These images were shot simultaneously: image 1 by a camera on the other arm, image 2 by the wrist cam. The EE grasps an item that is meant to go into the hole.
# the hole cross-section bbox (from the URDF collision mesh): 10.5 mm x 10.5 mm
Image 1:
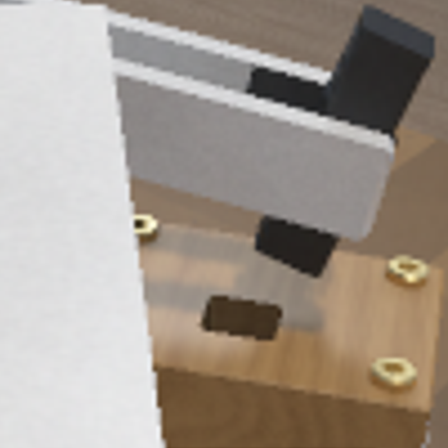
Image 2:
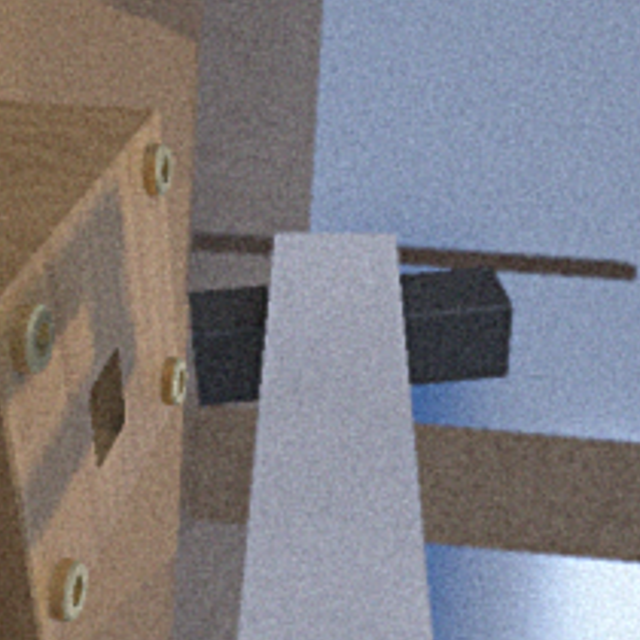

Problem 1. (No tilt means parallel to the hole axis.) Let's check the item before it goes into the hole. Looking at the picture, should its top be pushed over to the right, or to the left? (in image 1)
Left

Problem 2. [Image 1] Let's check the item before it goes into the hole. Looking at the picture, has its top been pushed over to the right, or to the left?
Right

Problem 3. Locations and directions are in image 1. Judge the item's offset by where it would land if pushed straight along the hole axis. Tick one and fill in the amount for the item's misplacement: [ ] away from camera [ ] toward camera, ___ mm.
Away from camera, 5 mm

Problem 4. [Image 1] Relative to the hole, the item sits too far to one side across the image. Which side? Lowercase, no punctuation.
right
